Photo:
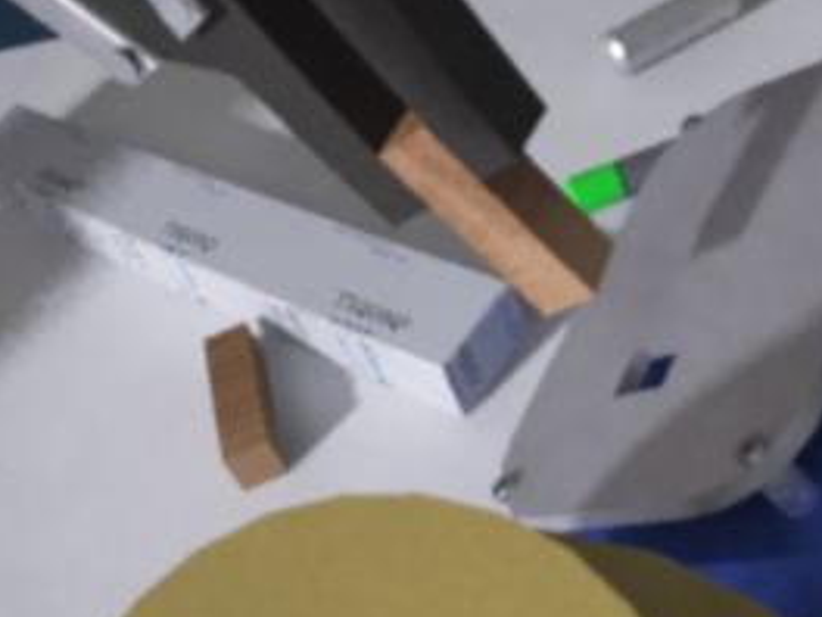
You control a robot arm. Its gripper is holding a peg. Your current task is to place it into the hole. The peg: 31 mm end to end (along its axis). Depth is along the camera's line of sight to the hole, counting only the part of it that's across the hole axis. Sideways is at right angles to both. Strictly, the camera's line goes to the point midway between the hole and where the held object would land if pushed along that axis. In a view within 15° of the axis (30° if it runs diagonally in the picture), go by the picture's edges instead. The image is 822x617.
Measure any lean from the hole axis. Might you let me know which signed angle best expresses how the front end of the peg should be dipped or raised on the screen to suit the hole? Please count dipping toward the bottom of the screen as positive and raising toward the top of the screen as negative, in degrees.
+2°
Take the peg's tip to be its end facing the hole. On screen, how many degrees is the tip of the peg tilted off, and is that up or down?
2°, up
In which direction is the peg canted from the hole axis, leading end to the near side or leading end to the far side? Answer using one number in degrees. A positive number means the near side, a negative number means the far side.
-1
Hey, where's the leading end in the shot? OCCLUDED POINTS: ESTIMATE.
(580, 280)
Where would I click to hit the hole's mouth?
(649, 364)
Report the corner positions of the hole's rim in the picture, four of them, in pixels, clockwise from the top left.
(637, 344), (686, 331), (662, 387), (612, 397)
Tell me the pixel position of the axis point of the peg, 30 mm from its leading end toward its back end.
(420, 121)
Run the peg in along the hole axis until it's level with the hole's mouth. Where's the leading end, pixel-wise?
(653, 355)
